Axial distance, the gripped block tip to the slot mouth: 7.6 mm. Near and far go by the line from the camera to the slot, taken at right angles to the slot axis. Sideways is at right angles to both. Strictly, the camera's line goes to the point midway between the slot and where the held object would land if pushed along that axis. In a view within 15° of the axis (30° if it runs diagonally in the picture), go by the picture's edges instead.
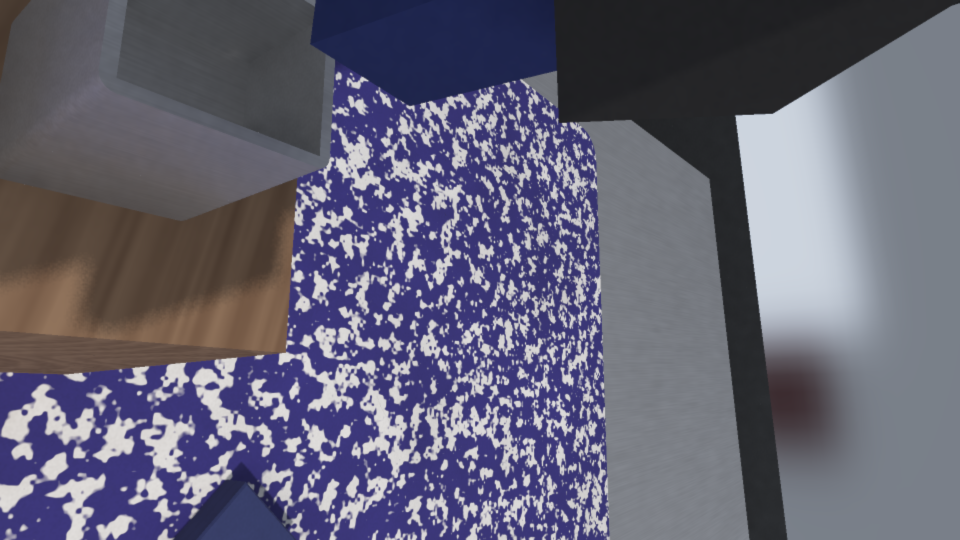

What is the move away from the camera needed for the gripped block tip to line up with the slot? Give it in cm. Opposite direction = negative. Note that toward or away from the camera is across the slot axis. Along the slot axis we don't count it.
-0.8

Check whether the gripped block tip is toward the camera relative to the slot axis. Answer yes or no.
No

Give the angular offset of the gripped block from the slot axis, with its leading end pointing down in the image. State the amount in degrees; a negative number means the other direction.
-7

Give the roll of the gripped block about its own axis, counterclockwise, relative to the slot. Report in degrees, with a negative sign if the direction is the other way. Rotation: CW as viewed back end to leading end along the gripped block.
0
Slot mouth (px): [239, 41]
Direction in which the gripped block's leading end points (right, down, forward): [-0.84, 0.04, 0.55]
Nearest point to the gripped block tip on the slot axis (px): [286, 9]
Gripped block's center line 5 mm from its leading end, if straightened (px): [401, 9]
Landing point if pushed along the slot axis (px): [319, 55]
